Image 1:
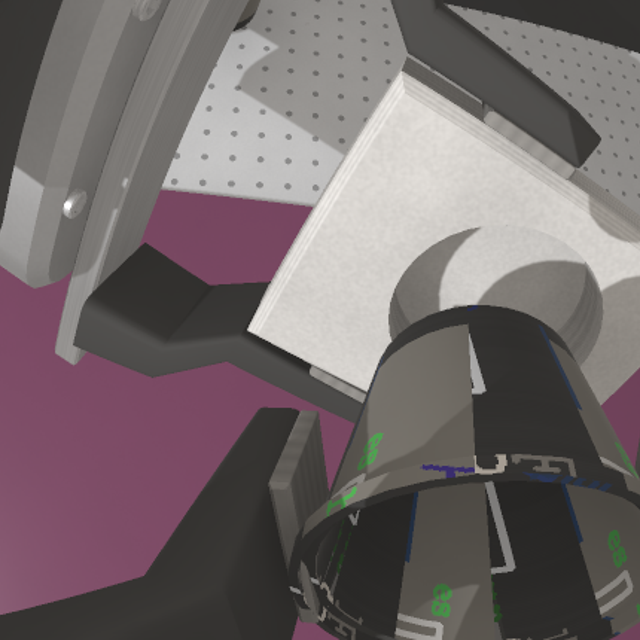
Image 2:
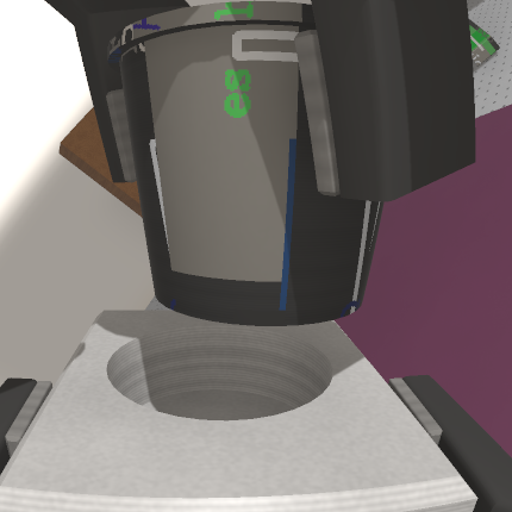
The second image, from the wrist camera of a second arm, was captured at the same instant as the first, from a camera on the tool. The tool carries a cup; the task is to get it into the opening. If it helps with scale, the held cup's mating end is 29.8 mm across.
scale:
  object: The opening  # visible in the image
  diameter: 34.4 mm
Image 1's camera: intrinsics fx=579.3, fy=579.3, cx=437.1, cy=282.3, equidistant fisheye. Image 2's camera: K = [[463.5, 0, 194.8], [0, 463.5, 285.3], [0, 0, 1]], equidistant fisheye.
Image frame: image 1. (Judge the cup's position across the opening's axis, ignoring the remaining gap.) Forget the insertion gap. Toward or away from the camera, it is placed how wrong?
Too far away from the camera

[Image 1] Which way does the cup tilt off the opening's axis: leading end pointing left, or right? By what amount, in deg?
0°

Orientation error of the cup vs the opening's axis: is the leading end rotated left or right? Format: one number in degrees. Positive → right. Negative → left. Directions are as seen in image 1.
0

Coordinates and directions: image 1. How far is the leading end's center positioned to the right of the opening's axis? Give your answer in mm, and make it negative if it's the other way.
-4.2
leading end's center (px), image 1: (476, 391)
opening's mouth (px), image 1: (497, 324)
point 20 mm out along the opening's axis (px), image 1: (508, 410)
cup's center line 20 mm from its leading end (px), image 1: (483, 498)
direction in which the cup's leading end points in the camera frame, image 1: [0.01, -0.50, 0.86]
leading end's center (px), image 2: (259, 291)
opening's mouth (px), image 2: (219, 362)
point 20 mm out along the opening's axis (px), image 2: (221, 231)
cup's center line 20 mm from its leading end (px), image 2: (262, 150)
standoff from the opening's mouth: 11.4 mm
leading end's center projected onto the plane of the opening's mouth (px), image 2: (255, 364)
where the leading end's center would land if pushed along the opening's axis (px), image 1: (472, 344)
